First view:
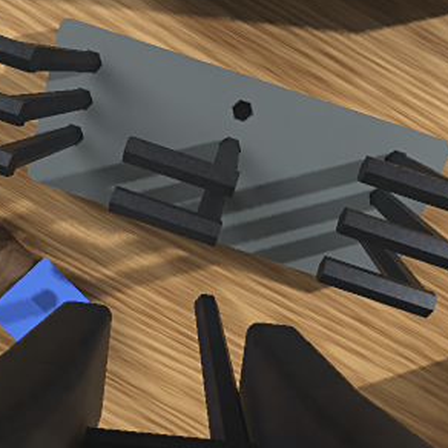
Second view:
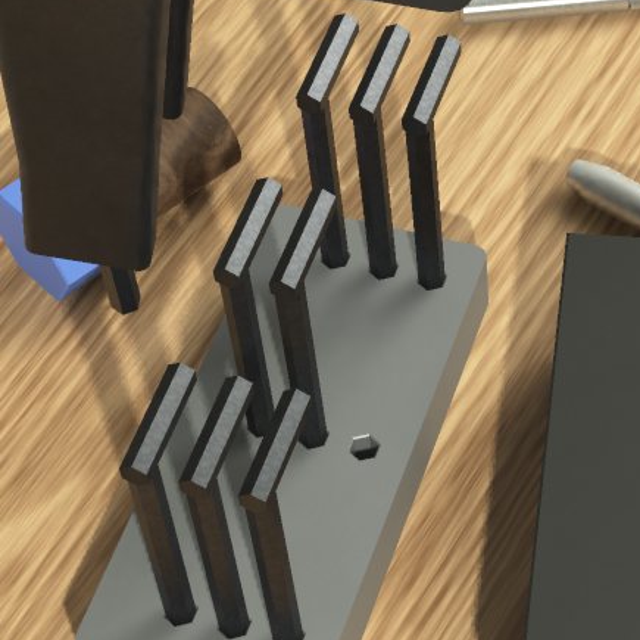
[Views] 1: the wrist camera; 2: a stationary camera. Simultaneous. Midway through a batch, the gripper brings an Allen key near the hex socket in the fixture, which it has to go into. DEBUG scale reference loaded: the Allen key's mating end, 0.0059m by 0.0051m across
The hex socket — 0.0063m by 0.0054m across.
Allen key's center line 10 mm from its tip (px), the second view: [119, 276]
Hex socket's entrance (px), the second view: [364, 447]
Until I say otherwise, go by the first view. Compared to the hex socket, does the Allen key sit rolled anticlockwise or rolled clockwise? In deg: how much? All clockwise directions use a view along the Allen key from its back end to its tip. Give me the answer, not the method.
Anticlockwise, 11 degrees
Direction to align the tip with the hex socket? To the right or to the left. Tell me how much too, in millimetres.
Right, 6.8 mm
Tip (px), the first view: [205, 303]
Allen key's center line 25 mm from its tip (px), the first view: [214, 351]
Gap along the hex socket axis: 41.0 mm
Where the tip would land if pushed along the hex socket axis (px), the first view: [215, 251]
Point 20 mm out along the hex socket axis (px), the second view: [356, 390]
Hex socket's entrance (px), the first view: [242, 111]
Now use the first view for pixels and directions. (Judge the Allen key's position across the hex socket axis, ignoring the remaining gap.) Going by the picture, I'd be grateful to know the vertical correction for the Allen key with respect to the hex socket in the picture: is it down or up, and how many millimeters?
Up, 42.1 mm
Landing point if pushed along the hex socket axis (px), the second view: [157, 426]
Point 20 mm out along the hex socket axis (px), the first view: [241, 116]
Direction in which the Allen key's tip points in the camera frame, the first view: [-0.01, -0.26, 0.97]
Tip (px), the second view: [126, 302]
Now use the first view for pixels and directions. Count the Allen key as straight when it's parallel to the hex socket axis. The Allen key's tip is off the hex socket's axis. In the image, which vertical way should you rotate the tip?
Up
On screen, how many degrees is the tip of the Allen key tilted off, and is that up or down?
2°, down
